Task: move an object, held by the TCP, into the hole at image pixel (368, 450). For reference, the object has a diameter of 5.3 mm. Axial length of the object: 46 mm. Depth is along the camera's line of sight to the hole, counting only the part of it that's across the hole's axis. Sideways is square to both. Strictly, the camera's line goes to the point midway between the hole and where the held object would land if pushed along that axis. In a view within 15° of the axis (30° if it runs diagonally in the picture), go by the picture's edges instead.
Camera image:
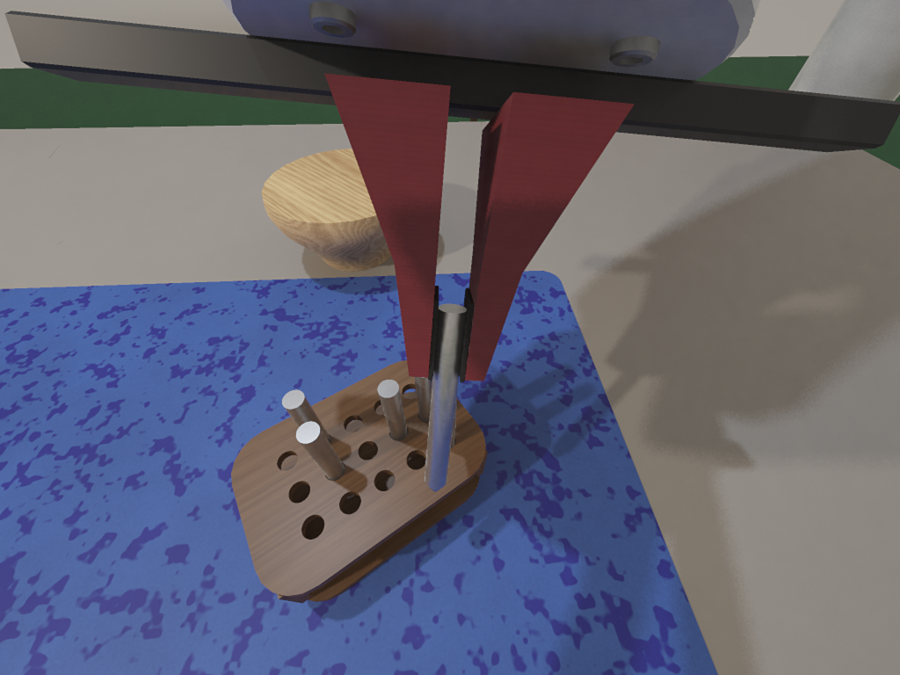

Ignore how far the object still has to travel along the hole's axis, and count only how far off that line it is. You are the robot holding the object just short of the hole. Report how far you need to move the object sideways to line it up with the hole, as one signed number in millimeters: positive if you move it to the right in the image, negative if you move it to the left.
-13.6 mm
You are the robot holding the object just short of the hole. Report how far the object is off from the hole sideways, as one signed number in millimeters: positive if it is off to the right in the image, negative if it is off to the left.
+13.6 mm
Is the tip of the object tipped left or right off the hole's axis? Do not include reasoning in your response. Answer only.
Left
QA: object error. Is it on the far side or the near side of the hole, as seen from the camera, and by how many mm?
Near side, 20.7 mm
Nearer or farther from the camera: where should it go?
farther
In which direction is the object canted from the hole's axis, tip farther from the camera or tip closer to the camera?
Closer
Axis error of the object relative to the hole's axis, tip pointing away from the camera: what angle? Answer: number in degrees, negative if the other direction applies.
-23
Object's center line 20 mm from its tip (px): [441, 422]
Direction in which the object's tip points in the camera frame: [-0.08, 0.91, 0.41]
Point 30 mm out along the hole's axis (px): [345, 398]
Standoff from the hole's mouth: 11.6 mm
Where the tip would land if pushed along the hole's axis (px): [435, 502]
